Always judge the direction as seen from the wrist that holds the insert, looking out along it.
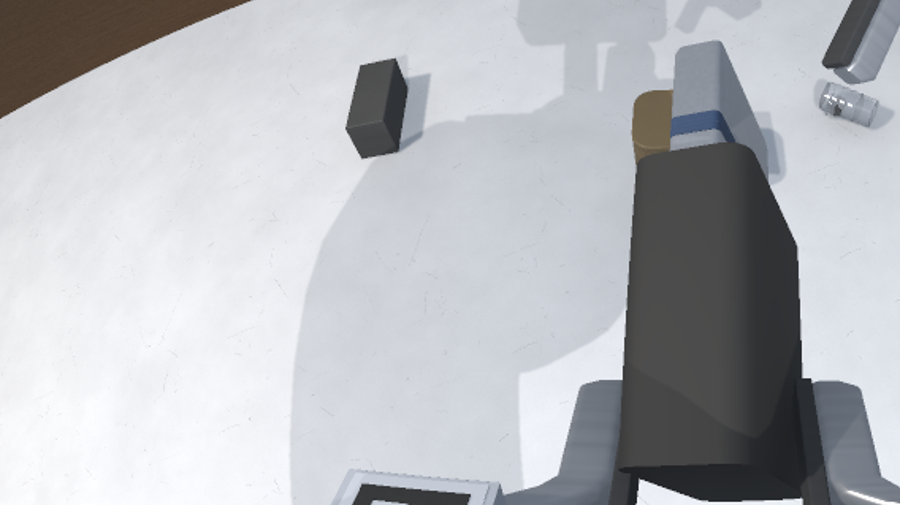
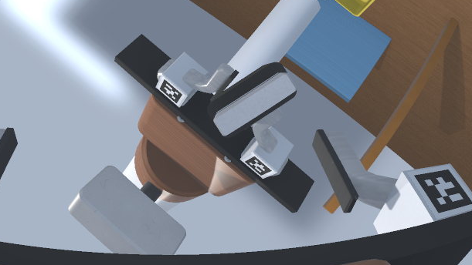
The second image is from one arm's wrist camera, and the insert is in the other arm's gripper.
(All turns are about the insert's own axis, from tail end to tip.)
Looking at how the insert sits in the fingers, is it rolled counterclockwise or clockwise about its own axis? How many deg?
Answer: 17° counterclockwise

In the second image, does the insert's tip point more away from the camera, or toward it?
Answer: toward

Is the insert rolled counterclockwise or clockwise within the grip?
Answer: counterclockwise
